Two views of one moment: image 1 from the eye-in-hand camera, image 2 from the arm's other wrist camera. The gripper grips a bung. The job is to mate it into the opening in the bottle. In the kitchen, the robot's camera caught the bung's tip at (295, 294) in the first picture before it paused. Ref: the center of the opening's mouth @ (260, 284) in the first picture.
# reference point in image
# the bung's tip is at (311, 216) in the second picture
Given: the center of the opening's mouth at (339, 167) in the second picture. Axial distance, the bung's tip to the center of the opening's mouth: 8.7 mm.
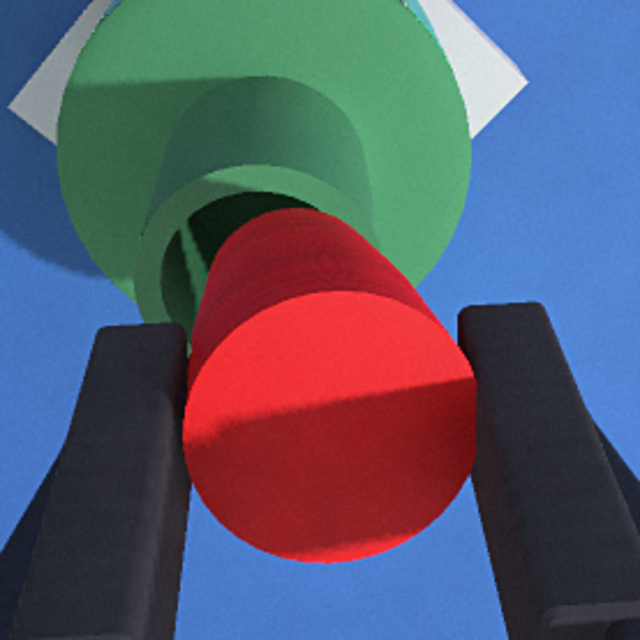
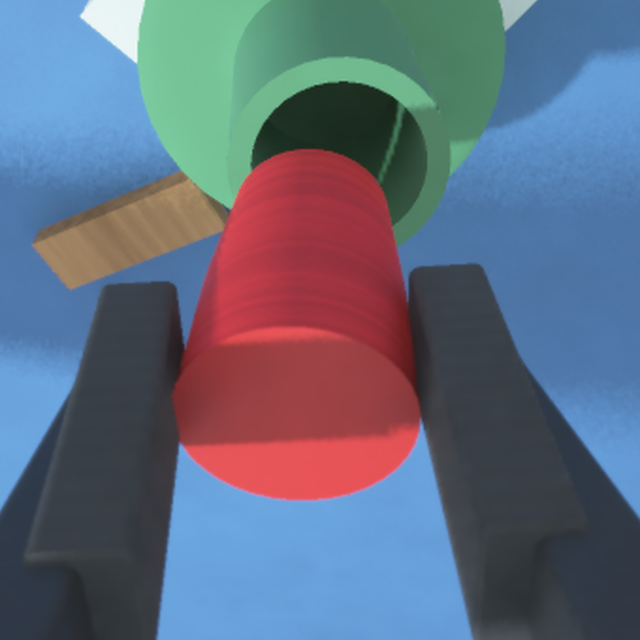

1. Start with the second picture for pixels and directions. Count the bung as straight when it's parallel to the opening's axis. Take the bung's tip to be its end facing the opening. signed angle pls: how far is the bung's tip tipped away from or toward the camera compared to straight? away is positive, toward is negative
-7°

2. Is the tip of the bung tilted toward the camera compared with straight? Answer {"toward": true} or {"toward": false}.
{"toward": true}

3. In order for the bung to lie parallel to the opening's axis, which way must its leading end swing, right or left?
left

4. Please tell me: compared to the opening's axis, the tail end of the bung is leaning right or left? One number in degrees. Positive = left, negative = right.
6

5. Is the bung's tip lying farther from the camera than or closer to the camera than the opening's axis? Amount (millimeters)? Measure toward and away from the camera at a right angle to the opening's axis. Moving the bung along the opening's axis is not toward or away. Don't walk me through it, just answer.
2 mm farther

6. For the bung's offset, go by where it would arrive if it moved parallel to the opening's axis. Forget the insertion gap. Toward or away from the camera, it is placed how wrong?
Too far away from the camera

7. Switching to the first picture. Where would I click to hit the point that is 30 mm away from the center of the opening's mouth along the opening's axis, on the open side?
(253, 417)

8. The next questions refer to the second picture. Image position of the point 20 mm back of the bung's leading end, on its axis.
(303, 315)

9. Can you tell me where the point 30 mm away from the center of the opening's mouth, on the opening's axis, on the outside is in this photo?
(358, 280)

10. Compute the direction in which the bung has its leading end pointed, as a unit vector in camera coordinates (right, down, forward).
[0.04, -0.64, 0.77]

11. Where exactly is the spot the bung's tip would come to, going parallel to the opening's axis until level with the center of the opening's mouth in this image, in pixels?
(308, 187)

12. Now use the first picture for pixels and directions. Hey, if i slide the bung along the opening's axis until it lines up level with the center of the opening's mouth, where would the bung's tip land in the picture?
(294, 262)

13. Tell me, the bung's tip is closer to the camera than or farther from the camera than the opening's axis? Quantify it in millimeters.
3 mm closer

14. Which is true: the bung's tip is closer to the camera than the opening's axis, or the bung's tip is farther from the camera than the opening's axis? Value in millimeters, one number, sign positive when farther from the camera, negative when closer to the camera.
-3

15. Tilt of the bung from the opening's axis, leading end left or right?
left
